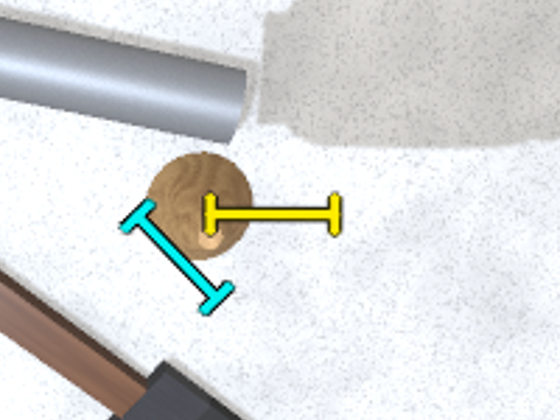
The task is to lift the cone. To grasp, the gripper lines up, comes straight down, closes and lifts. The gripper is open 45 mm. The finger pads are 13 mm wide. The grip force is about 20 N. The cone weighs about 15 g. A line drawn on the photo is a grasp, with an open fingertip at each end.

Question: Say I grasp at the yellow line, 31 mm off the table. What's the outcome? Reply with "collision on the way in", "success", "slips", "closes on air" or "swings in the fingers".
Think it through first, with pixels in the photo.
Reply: Open fingertips: (210, 214) and (334, 214)
Way in: a finger hits the cone at (204, 227).
Answer: collision on the way in
